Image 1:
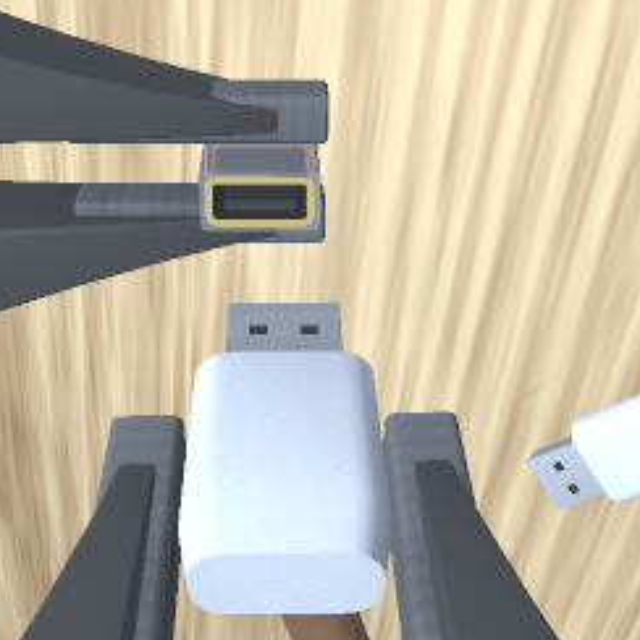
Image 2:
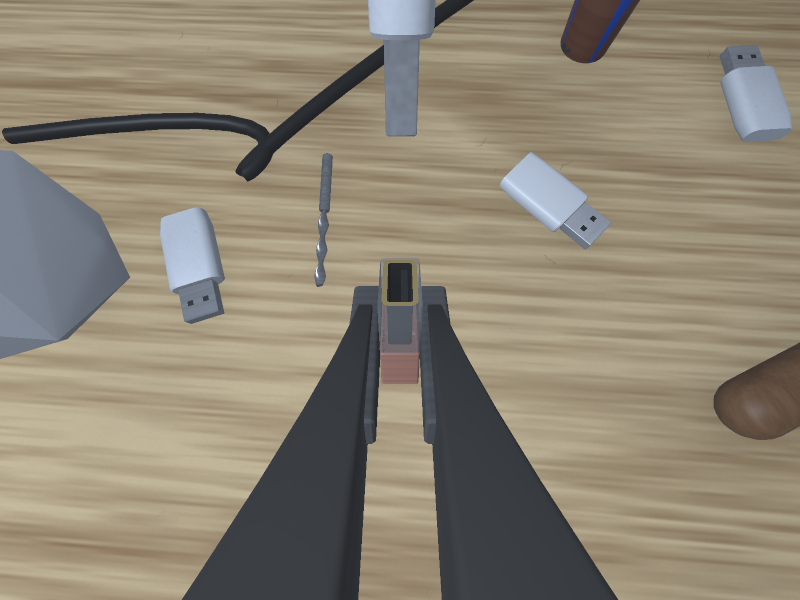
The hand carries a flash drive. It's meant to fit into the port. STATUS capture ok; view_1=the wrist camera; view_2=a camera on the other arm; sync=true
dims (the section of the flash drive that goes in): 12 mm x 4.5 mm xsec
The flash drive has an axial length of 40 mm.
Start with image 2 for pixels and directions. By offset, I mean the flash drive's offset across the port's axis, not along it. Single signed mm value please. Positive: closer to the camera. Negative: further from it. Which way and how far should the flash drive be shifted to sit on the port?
3
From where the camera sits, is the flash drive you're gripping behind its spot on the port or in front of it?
Behind
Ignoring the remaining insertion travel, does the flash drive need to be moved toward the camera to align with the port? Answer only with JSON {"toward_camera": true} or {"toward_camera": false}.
{"toward_camera": true}
